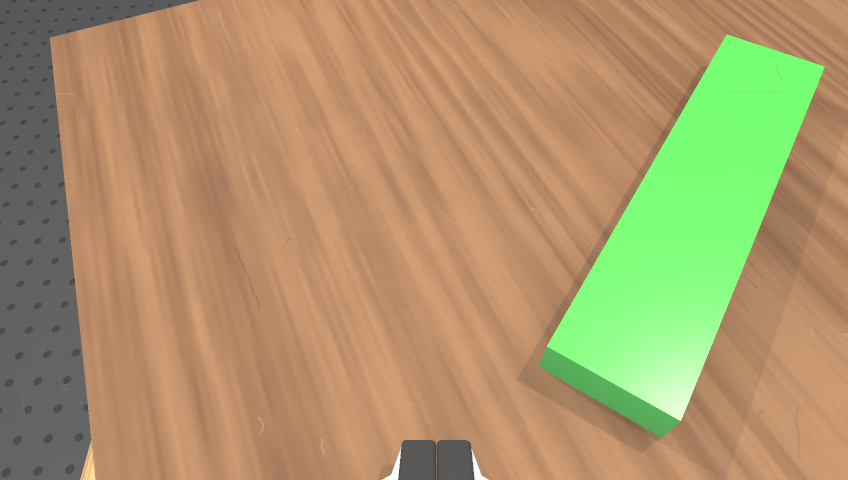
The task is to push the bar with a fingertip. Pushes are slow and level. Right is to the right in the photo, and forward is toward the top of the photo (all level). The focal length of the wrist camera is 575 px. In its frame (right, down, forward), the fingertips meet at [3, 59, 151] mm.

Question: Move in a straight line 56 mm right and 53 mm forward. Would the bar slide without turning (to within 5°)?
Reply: Yes
